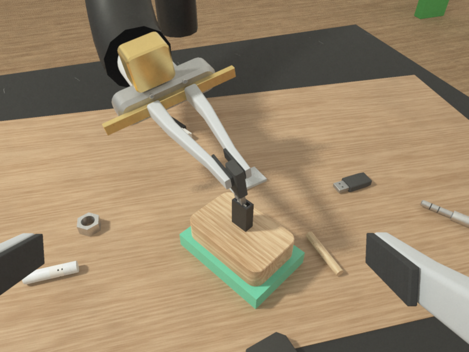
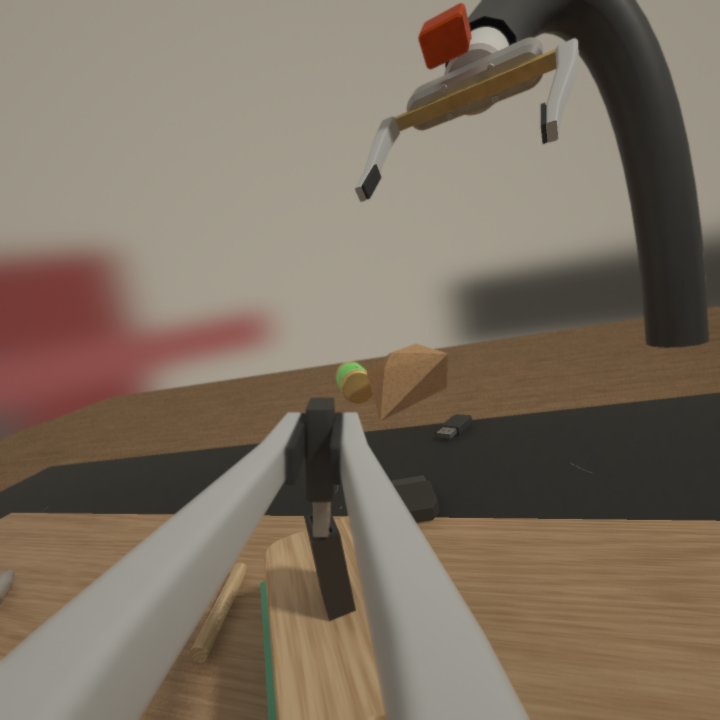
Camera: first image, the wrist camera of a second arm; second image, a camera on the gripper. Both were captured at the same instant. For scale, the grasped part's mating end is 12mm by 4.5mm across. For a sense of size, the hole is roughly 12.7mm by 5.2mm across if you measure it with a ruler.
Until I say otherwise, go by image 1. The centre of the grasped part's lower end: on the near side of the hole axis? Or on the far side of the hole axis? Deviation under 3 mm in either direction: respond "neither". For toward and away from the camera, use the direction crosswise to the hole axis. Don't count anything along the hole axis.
neither
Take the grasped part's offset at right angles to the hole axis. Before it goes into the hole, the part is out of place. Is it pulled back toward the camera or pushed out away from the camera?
Pushed out
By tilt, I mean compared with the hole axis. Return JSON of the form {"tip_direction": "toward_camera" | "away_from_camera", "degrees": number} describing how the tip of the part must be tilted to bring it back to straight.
{"tip_direction": "toward_camera", "degrees": 7.5}
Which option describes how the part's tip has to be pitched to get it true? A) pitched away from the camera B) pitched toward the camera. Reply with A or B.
B
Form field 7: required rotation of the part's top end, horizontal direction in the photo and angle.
Right, 7.4°
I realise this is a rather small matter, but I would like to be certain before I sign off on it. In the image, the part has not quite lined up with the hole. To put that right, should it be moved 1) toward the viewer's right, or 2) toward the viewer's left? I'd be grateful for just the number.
1
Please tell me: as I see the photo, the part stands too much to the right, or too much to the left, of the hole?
Too much to the left
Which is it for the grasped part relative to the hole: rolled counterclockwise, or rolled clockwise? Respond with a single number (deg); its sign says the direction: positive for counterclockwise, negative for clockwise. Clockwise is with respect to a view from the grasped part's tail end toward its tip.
-15.7
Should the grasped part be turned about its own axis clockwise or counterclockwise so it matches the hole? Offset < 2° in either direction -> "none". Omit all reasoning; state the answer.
Counterclockwise
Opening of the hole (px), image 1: (242, 201)
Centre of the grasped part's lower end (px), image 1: (240, 199)
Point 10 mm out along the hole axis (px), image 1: (242, 193)
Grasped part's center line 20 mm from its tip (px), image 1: (237, 184)
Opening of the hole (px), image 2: (320, 523)
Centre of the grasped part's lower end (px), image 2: (322, 526)
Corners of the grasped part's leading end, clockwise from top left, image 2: (316, 515), (330, 515), (328, 537), (313, 537)
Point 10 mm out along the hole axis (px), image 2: (314, 495)
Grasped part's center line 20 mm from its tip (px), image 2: (321, 464)
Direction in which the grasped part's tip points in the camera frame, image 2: [0.00, 0.99, 0.12]
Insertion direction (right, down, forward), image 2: [0.18, 0.97, 0.16]
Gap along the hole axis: 0.7 mm
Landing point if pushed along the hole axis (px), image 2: (322, 528)
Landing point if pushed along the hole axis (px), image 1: (240, 200)
